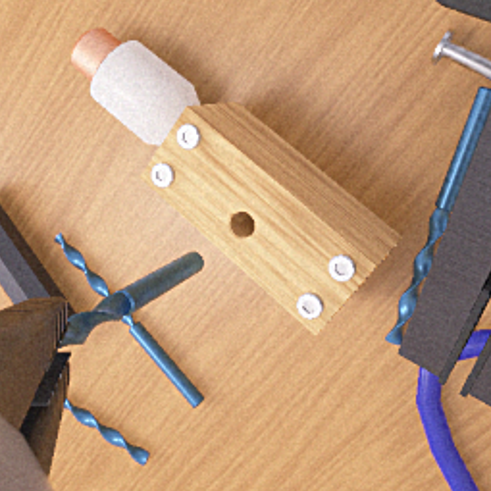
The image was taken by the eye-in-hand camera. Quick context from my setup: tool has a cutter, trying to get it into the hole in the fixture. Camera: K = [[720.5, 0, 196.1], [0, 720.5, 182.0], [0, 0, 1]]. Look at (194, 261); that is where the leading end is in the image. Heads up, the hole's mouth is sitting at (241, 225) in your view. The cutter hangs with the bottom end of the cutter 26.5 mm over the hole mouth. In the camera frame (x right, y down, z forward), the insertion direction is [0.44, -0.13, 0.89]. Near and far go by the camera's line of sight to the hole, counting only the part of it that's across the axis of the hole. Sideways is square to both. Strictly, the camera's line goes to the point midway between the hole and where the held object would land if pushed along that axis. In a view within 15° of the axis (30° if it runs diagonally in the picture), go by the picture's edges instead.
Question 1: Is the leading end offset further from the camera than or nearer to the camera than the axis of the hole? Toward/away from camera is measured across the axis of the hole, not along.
further

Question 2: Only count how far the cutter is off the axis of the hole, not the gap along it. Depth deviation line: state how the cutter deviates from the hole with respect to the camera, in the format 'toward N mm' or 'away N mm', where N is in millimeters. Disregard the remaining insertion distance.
away 1.6 mm

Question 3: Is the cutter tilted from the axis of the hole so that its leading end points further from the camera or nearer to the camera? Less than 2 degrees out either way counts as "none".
further

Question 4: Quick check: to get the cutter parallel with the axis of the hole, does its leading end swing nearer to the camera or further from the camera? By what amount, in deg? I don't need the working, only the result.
3 degrees nearer

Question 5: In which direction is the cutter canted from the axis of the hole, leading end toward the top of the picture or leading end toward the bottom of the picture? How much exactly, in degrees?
1 degree up

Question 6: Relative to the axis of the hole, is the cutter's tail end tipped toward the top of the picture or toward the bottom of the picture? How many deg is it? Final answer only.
1 degree down

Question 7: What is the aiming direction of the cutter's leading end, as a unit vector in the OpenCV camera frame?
[0.40, -0.13, 0.91]

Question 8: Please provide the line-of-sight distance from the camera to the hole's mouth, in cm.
18.0 cm

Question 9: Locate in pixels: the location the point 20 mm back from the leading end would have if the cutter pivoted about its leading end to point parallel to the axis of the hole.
(148, 285)

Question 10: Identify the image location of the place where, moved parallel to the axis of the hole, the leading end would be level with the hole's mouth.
(241, 237)
